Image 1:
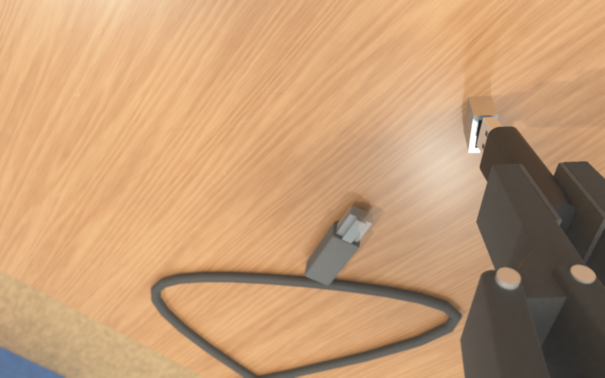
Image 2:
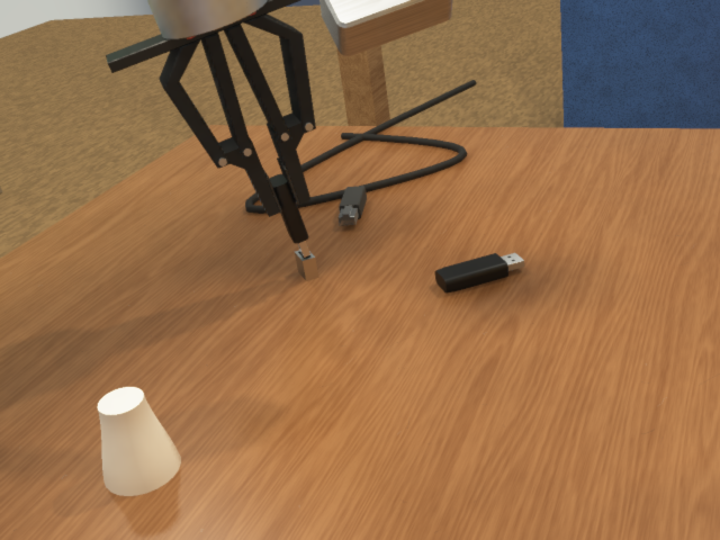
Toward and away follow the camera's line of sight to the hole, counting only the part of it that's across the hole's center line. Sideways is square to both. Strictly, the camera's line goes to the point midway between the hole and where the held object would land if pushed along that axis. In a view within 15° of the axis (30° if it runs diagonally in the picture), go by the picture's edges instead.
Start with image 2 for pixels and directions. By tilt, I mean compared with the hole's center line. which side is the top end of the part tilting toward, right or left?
left

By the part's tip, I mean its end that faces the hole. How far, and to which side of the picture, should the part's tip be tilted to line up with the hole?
9° to the left

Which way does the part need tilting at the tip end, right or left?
Left

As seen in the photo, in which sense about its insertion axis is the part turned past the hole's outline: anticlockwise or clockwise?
clockwise

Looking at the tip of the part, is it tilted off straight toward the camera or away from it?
Away

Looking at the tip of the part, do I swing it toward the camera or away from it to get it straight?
Toward

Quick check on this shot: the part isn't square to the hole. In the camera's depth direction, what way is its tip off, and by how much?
Away from the camera, 2°

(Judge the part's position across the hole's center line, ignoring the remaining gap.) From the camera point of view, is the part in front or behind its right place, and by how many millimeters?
In front, 3 mm

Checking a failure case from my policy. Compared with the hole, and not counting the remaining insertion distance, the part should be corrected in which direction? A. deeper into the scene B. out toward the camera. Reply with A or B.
A
